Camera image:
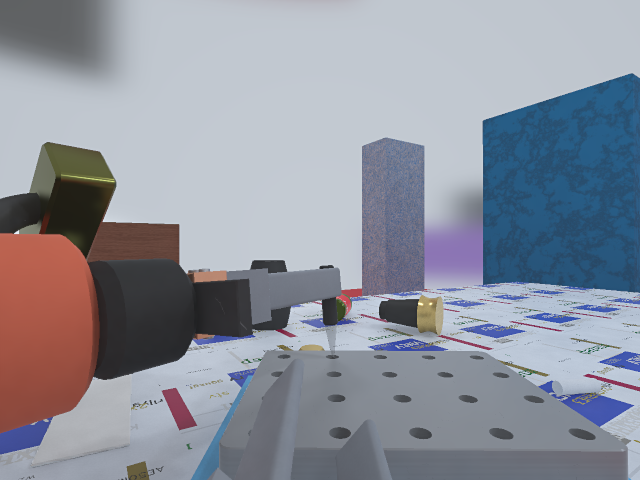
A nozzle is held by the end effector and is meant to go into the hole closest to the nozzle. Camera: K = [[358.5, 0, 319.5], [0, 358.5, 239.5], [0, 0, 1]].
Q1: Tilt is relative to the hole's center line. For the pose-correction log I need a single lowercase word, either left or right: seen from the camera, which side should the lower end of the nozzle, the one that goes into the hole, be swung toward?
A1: left

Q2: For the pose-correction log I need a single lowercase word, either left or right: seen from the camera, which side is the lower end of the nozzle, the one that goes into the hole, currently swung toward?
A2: right

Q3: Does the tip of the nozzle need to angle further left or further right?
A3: Further left

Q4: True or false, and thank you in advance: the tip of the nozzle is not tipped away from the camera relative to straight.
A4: True

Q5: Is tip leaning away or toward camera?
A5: toward
